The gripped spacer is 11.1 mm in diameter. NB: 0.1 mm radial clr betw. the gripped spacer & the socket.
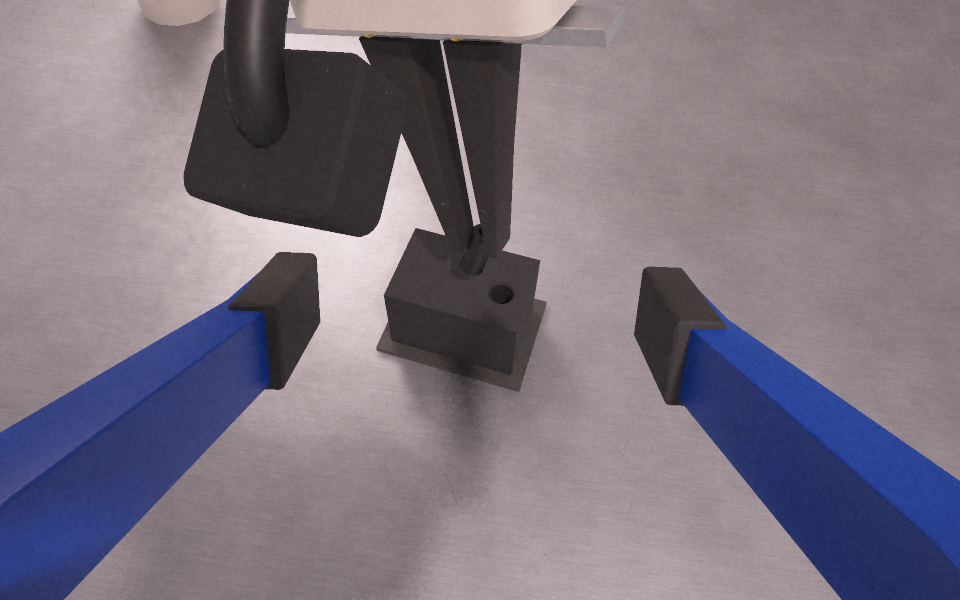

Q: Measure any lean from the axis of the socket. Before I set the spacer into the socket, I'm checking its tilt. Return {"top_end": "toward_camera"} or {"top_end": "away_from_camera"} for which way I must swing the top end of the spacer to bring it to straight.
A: {"top_end": "toward_camera"}
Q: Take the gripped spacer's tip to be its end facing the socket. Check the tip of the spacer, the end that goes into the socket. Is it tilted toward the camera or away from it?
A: Toward the camera
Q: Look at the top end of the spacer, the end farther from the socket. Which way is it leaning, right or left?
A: Right
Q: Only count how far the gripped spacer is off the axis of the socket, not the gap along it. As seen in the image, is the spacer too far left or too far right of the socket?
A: Too far left
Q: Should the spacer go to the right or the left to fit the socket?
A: It should go to the right.
